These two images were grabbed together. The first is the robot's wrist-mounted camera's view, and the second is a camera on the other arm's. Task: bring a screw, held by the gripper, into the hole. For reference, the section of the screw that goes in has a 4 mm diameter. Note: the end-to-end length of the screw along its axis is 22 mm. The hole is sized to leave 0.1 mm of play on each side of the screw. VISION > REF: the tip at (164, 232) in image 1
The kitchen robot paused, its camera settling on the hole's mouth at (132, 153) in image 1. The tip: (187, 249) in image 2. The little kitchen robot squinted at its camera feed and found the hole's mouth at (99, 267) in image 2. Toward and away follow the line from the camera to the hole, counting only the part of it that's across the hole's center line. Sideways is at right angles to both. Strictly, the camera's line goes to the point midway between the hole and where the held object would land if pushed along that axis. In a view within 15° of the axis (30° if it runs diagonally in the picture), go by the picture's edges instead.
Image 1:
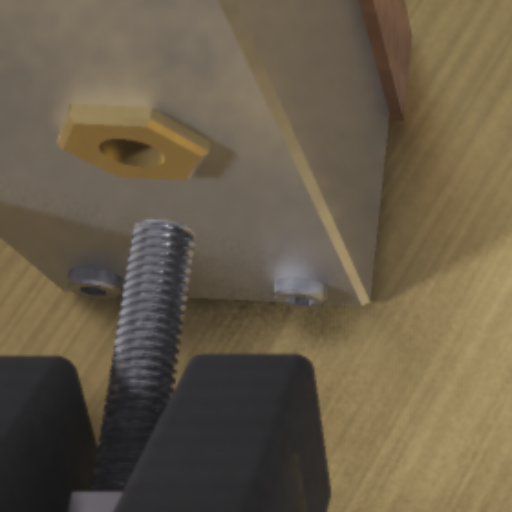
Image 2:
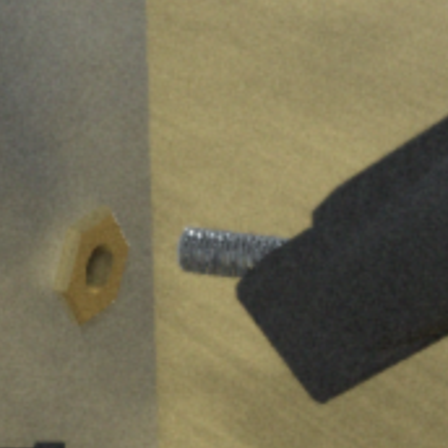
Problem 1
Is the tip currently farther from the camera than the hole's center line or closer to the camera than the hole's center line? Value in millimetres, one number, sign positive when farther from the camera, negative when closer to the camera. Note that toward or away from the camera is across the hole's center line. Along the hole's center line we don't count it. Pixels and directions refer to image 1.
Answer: -2.9

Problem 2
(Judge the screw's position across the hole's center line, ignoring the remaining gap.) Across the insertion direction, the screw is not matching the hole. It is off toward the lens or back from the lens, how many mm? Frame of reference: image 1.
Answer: Toward the lens, 2.9 mm.

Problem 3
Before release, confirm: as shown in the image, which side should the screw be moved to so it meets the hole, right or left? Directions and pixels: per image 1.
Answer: Left

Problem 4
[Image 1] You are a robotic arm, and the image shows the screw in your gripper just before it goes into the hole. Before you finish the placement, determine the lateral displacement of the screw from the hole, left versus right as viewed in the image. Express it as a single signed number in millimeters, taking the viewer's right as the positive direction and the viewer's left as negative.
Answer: +2.9 mm

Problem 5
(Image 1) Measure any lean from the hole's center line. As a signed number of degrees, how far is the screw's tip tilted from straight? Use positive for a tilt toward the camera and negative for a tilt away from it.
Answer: -7°

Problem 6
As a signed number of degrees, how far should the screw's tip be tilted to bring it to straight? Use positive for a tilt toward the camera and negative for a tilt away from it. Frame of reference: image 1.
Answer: +7°
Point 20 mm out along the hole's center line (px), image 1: (80, 439)
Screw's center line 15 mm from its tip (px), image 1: (131, 452)
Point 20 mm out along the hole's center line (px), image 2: (311, 323)
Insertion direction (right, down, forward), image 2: [-0.90, -0.25, 0.36]
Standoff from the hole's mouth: 6.4 mm
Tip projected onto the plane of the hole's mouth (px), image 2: (122, 233)
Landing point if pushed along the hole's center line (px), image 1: (179, 144)
